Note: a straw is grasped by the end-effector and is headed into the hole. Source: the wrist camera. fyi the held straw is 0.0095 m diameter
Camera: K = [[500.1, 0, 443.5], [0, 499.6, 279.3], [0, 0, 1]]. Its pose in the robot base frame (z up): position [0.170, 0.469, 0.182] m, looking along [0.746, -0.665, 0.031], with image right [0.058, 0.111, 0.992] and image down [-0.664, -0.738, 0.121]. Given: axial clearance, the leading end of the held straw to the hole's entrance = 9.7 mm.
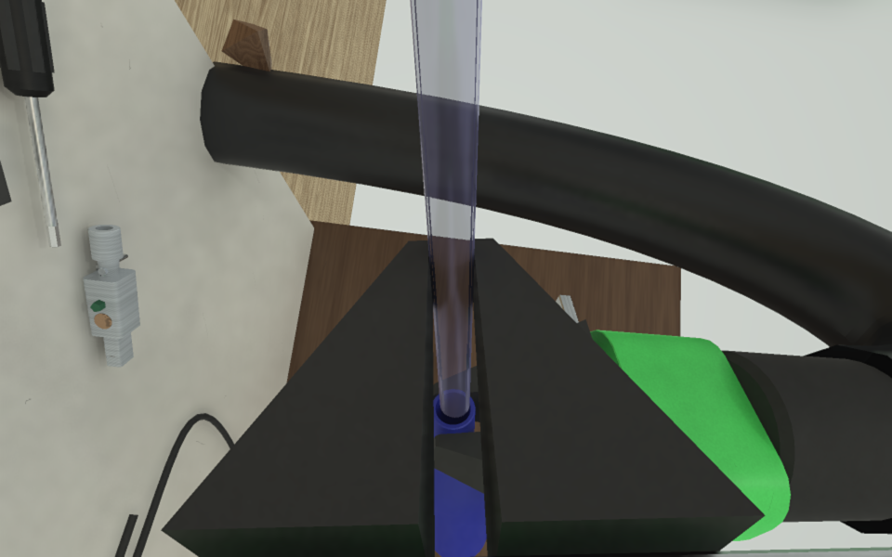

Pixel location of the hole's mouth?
(453, 408)

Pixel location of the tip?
(454, 403)

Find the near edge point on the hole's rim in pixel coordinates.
(453, 424)

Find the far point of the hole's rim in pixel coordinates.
(452, 392)

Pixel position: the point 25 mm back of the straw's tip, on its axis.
(454, 364)

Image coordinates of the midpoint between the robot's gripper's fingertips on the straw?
(451, 262)

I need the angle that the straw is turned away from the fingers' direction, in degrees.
86

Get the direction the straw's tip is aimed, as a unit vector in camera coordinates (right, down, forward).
[0.03, 0.63, 0.78]

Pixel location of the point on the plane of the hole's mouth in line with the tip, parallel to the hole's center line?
(455, 417)

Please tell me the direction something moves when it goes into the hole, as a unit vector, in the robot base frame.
[0.12, -0.98, 0.13]

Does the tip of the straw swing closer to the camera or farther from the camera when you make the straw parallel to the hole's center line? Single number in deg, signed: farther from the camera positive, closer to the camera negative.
-2

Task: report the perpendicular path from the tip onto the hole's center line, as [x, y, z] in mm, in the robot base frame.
[3.2, 0.3, -0.9]

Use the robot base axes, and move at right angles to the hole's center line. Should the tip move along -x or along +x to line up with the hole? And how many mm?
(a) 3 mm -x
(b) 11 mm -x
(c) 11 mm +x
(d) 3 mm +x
d

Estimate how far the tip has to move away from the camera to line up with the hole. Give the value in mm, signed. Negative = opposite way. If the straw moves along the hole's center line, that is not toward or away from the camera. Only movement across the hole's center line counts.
3

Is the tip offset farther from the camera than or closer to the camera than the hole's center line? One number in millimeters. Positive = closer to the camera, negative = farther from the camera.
3

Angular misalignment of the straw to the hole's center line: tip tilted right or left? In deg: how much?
0°
